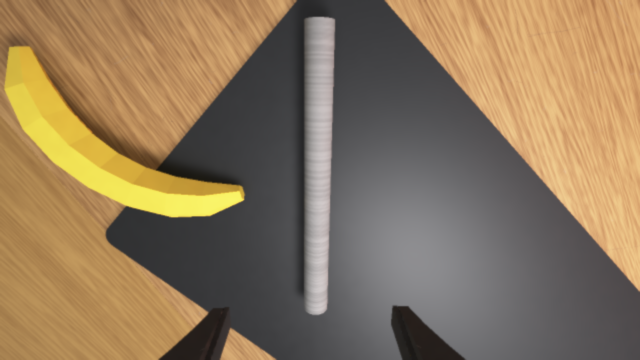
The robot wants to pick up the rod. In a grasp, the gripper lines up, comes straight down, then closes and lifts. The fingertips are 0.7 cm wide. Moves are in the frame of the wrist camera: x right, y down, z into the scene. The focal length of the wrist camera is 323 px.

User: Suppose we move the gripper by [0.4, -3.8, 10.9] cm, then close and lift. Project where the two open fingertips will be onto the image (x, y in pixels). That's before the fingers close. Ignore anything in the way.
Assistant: [283, 183] and [359, 183]

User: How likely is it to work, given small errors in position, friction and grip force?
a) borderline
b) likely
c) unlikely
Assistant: c

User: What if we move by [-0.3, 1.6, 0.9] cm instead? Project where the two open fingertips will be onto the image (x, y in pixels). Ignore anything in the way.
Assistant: [228, 353] and [375, 351]

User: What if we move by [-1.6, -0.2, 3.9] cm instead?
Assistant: [218, 270] and [332, 270]
